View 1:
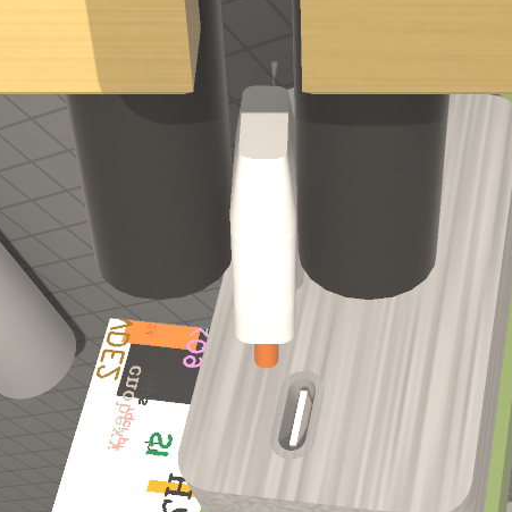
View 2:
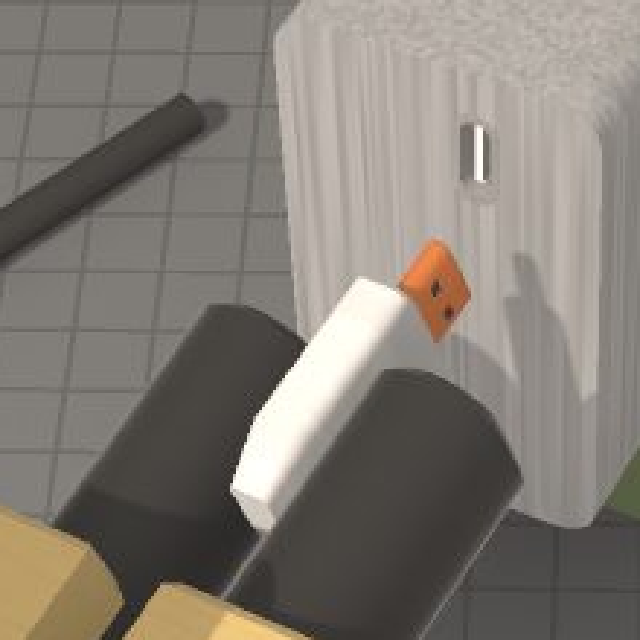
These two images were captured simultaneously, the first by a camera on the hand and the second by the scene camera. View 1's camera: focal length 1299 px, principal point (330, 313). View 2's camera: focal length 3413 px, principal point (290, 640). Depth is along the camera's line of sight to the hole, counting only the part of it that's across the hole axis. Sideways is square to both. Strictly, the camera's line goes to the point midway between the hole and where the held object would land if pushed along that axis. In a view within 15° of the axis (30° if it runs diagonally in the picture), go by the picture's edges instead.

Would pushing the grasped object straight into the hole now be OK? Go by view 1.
No. Swing the grasped object's rear end 13 degrees left and 9 degrees to the near side, pivoting on its leading end. Twist it 11 degrees clockwise, as seen from its rear end. Shift the grasped object 4 mm to the near side. Then slide it straight in.

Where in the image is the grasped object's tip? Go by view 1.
(267, 340)

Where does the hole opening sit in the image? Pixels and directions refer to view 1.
(297, 414)

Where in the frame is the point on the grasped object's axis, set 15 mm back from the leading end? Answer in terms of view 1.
(265, 236)

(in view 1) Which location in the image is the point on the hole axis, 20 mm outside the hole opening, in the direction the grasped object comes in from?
(262, 322)

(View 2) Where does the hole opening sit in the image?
(475, 160)

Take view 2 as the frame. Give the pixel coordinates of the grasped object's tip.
(451, 267)

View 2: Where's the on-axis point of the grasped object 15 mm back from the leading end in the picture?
(357, 398)

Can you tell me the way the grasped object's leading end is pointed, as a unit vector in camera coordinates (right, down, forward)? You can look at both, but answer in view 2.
[0.56, -0.79, 0.27]

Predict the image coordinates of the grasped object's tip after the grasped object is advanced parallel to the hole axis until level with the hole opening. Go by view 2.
(499, 199)

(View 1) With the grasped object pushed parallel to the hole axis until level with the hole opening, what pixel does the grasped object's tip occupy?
(283, 381)

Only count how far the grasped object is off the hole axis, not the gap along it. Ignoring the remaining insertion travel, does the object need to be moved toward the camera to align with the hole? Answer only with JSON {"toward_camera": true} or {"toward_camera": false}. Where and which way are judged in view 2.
{"toward_camera": true}

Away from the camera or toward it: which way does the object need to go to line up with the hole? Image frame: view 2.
toward
